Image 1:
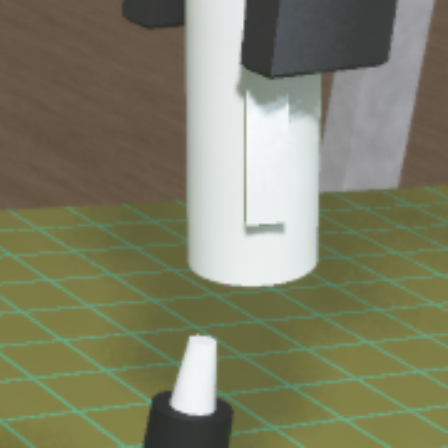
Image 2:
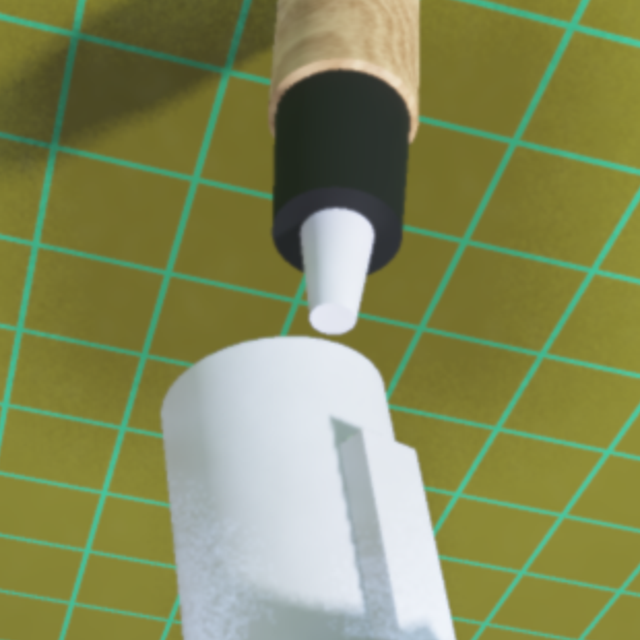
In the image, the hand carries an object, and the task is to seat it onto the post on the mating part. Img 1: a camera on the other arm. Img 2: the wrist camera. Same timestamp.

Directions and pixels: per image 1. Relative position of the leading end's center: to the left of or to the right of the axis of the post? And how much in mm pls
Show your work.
Leading end at [252, 261], post at [203, 340]
Gap along the axis ≈ 12.7 mm
Pushed straight on, it lands at [238, 341]
Its miss has a component of 35.3 px right
Scale that way ≈ 6.76 px/mm
Offset = 35.3 / 6.76 = 5.2 mm
Answer: Right, 5.2 mm
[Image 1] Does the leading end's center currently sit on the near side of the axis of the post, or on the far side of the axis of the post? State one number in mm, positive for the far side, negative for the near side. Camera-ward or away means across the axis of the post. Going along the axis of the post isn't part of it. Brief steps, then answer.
Image 1: leading end at [252, 261], post at [203, 340]
Image 2: leading end at [272, 404], post at [332, 318]
Let g be the gap along the axis, d the offset away from image 1's camera, and s the offset to the right in image 1
s ≈ 5.2 mm
In image 1 it looks 12.6 mm out along the axis: 0.94 g + 0.34 d = 12.6
In image 2 it looks -4.7 mm across the axis (right is positive): -0.79 d - 0.61 s = -4.7
Solving: g = 12.7 mm, d = 1.9 mm
Answer: 1.9
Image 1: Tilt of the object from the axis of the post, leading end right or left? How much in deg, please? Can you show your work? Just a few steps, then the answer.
Leading end at [252, 261]
20 mm back along its center line: [253, 131]
If it were straight, that would be at [274, 128]
The difference has a component of 20.7 px left
At about 7.07 px/mm, that's 20.7 / 7.07 = 2.9 mm
Its rear end leans asin(2.9 / 20) = 8° that way, so its leading end points right
Answer: Right, 8 degrees
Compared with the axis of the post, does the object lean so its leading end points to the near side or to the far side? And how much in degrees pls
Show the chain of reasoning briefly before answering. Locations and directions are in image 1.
If it were straight, the object would be seen about 73° from end-on
It's seen about 66° from end-on
Its rear end leans 73 - 66 = 7° to the near side, so its leading end points to the far side
Answer: Far side, 7 degrees
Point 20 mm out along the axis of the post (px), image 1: [223, 211]
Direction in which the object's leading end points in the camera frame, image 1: [0.05, 0.89, 0.46]
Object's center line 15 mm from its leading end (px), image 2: [296, 558]
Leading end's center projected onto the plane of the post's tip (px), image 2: [281, 293]
